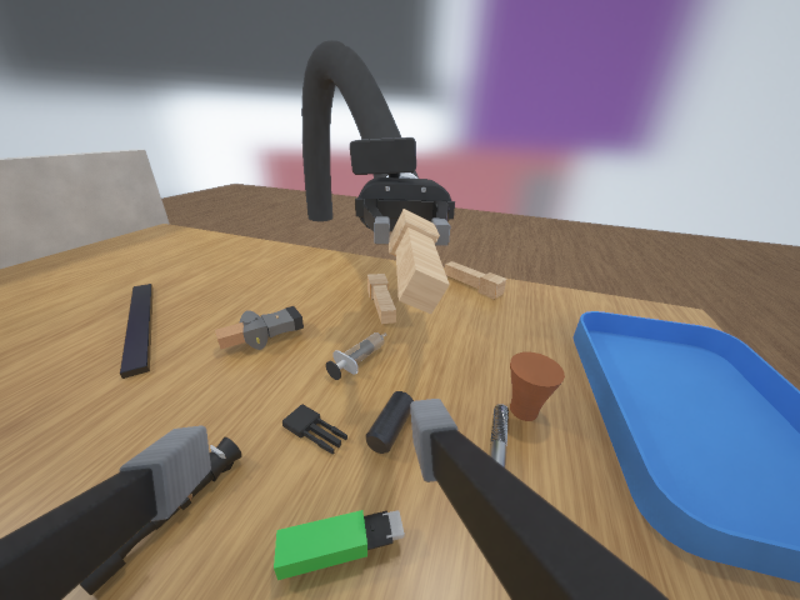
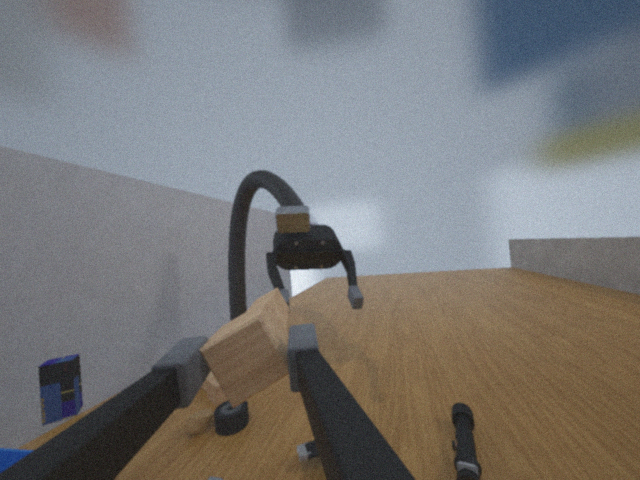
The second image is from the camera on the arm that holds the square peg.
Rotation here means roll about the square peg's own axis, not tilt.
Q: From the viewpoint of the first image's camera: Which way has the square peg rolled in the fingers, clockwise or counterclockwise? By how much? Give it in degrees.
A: 24° clockwise
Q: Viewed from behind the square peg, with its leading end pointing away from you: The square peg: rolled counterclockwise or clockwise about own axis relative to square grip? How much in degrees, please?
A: 24° counterclockwise
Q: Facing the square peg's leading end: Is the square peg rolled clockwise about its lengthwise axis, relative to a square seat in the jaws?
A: Yes
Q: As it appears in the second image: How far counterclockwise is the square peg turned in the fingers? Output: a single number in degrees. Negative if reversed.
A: 24
